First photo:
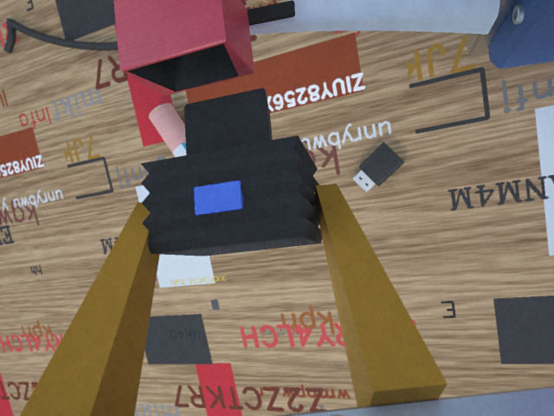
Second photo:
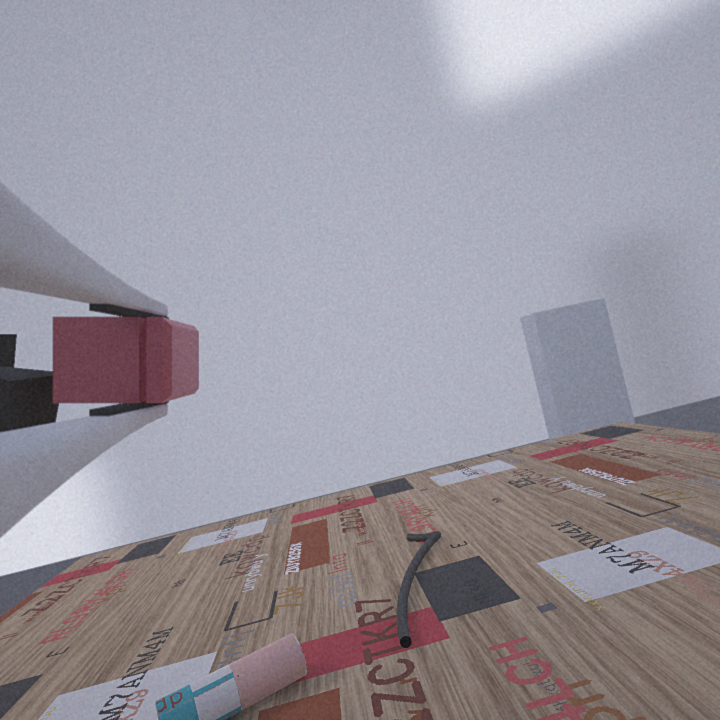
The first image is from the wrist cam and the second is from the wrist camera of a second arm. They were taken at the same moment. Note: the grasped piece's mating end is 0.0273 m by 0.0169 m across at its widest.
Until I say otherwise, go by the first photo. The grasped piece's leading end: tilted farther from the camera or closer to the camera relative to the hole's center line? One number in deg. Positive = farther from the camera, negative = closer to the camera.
5.2
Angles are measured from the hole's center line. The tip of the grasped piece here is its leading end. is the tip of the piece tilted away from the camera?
yes
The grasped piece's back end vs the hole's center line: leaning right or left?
left
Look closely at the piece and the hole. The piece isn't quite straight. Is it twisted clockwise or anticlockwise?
clockwise
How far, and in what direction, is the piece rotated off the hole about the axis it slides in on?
2.5 degrees clockwise
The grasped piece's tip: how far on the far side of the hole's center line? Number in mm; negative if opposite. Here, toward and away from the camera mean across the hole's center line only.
8.6
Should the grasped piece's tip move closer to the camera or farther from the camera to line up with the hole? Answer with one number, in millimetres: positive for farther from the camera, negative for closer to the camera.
-8.6
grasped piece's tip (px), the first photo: [233, 106]
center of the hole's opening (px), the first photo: [191, 72]
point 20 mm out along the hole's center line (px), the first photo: [197, 135]
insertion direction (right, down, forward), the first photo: [-0.12, -0.99, 0.08]
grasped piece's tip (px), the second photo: [37, 406]
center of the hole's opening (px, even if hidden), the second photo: [83, 359]
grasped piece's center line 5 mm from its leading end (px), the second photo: [18, 404]
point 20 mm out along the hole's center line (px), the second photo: [11, 359]
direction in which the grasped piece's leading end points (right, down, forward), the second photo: [0.99, 0.10, 0.09]
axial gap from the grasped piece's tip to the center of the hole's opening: 8.6 mm
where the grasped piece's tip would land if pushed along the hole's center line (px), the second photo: [70, 405]
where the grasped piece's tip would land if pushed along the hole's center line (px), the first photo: [230, 81]
